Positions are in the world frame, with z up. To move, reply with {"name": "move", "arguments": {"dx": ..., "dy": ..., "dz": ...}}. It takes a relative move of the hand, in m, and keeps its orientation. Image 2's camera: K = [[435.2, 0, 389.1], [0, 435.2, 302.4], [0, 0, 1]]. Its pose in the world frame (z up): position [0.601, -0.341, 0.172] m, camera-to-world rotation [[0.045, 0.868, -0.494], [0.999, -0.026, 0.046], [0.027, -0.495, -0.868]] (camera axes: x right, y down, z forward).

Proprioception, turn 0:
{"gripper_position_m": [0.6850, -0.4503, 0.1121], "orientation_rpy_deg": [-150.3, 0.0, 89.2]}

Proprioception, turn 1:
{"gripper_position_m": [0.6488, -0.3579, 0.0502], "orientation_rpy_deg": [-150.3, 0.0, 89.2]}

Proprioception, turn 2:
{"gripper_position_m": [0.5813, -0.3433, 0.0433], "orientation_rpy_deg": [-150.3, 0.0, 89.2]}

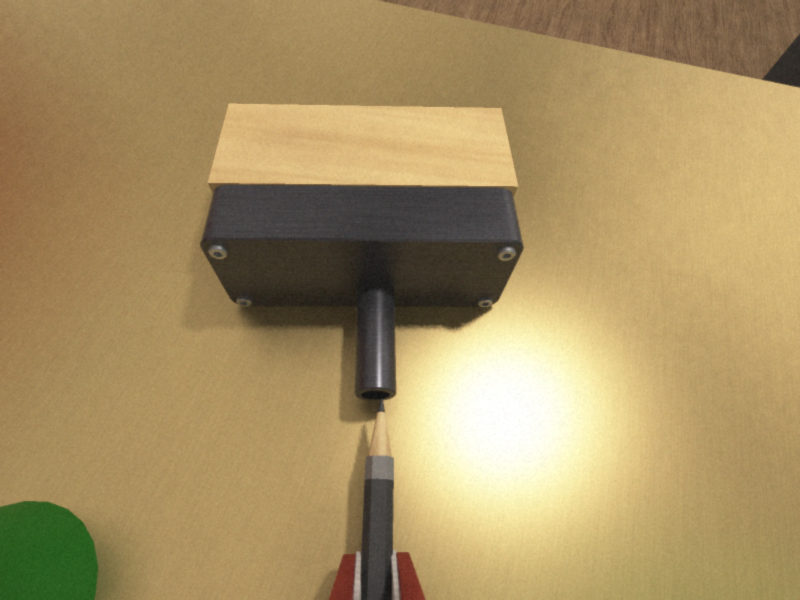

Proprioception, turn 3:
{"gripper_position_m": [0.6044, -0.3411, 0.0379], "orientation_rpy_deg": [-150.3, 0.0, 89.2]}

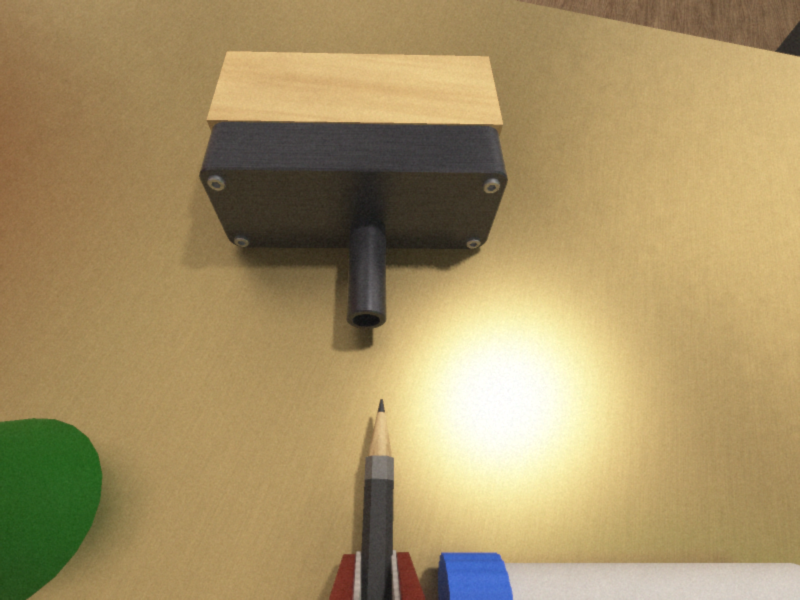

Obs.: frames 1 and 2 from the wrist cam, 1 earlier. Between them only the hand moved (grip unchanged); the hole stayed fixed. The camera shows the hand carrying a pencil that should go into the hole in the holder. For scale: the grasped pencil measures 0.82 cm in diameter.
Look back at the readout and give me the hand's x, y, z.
[0.6044, -0.3411, 0.0379]

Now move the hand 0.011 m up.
{"name": "move", "arguments": {"dx": 0.0000, "dy": 0.0000, "dz": 0.0110}}

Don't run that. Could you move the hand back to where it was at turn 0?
{"name": "move", "arguments": {"dx": 0.0806, "dy": -0.1092, "dz": 0.0742}}
